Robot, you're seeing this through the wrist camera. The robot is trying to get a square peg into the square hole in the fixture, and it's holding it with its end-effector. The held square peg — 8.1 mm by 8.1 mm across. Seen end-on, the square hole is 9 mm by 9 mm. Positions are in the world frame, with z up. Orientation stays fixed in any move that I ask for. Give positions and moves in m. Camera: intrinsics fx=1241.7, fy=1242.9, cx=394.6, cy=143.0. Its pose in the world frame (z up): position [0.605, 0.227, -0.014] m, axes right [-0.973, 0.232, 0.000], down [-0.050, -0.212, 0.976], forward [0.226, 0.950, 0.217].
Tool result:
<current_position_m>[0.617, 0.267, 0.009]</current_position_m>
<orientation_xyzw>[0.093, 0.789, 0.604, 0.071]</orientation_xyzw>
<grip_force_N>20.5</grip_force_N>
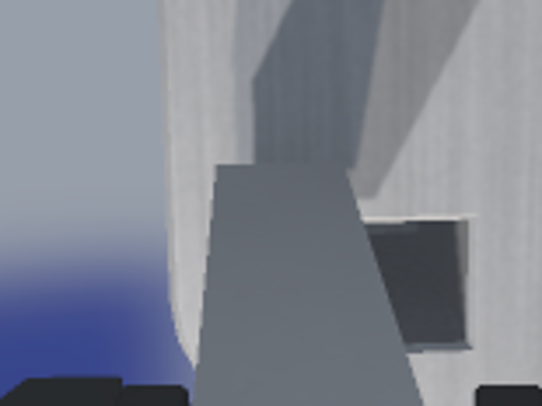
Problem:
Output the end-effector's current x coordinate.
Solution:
0.617 m
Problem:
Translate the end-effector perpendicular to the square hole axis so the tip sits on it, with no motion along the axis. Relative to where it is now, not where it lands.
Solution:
[-0.008, 0.003, 0.006]
